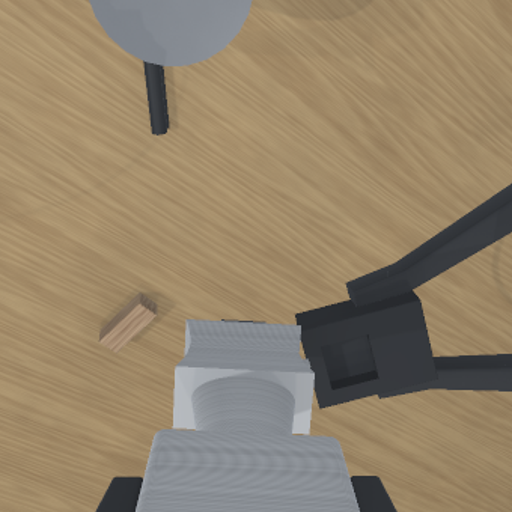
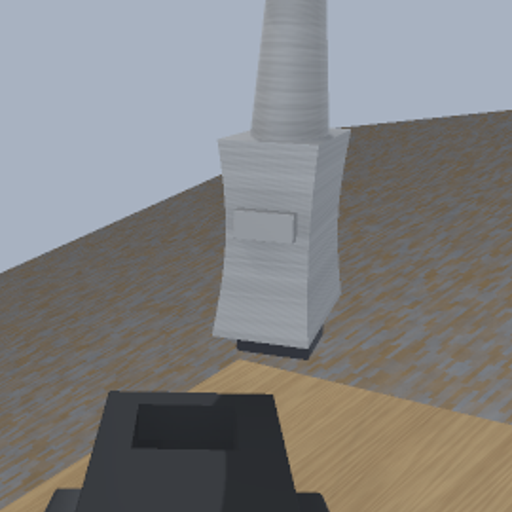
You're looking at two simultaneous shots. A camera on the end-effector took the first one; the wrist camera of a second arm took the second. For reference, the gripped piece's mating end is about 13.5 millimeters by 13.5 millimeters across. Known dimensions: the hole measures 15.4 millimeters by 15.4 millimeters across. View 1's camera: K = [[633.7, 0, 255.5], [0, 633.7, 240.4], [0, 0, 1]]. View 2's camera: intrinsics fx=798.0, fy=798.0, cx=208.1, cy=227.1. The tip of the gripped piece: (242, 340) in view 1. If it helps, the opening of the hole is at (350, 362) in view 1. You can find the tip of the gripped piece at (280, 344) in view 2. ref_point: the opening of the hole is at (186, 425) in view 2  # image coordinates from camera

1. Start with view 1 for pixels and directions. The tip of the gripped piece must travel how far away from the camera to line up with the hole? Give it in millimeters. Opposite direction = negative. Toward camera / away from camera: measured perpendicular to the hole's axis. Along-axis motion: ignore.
+15
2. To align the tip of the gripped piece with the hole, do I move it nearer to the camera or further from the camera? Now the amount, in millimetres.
15 mm further
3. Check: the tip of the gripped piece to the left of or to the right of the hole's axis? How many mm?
32 mm left
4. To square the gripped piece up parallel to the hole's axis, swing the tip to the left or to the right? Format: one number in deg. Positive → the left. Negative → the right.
-1
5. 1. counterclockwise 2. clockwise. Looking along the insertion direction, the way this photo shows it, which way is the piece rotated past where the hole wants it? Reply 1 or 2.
2
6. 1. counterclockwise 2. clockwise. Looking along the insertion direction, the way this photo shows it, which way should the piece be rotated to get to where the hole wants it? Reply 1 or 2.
1
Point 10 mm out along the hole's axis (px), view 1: (355, 376)
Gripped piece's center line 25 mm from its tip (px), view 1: (242, 375)
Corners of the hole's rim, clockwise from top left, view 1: (320, 346), (368, 334), (379, 378), (332, 390)
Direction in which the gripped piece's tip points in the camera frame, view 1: [-0.03, -0.22, 0.97]
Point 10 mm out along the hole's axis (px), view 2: (187, 363)
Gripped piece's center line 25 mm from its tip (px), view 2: (286, 213)
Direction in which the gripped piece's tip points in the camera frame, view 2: [-0.03, 0.98, 0.20]
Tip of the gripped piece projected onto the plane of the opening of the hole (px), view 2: (280, 357)
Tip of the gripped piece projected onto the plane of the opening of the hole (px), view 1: (242, 337)
